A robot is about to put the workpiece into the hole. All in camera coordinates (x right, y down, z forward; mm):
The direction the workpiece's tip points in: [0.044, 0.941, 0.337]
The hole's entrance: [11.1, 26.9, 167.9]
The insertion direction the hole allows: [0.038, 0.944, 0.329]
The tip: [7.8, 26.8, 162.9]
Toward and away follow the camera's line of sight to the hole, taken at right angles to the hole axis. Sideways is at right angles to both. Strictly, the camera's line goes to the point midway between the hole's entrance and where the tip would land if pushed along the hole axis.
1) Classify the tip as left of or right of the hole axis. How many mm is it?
3.0 mm left
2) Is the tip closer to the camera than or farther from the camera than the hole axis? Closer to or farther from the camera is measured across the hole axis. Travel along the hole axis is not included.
Closer
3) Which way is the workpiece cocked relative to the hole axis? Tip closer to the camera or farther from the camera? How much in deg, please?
0 deg
